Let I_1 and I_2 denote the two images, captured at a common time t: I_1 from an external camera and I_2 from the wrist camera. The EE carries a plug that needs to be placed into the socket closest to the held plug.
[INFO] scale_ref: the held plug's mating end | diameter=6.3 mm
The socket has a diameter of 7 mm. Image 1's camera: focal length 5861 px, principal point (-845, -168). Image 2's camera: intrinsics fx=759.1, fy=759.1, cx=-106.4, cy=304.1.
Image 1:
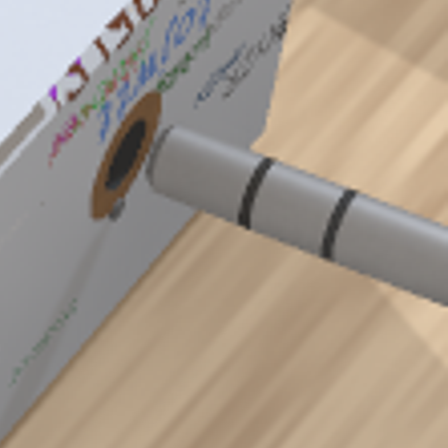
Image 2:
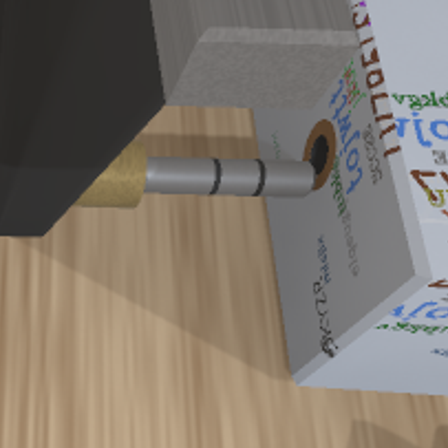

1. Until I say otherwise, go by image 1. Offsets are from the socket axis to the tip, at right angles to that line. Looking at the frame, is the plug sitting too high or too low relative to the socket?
Too high
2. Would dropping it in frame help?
Yes
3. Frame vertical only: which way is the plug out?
Toward the top
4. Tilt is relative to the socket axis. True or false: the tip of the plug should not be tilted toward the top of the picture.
False
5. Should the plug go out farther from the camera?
No
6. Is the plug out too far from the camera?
Yes
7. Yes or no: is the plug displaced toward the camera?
No
